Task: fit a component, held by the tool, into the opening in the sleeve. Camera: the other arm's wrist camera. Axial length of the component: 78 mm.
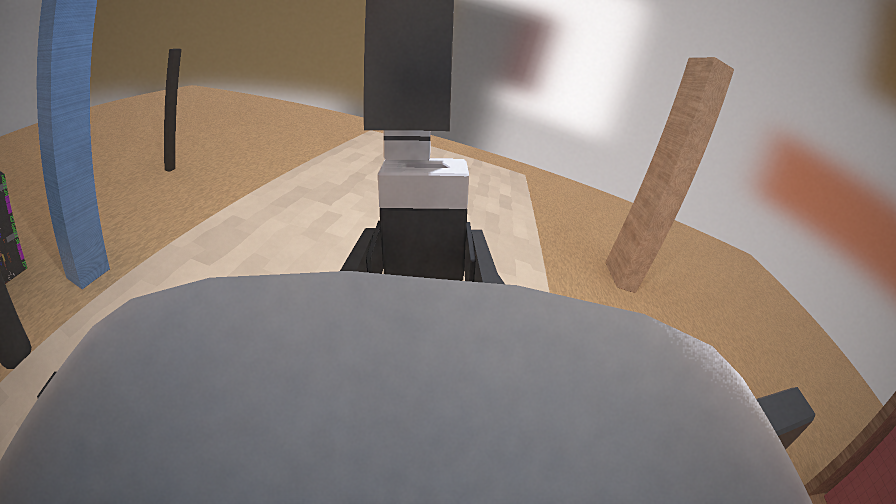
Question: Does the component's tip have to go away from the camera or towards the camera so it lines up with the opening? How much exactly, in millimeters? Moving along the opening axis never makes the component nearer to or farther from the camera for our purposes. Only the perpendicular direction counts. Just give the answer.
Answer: towards, 3 mm
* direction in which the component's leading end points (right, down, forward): [-0.03, 0.92, 0.39]
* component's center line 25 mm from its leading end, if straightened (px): [407, 31]
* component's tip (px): [407, 158]
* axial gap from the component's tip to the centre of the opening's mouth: 1 mm
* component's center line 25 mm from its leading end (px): [409, 33]
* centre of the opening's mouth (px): [424, 165]
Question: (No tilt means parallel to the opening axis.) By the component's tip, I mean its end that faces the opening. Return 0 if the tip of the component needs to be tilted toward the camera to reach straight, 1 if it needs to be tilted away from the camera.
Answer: 1
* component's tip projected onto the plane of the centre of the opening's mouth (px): [407, 161]
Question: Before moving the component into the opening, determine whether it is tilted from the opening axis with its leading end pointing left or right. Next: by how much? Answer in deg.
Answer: left, 0.9°
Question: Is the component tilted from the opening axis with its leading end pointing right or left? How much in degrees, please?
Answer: left, 0.9°
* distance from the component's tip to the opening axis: 4 mm
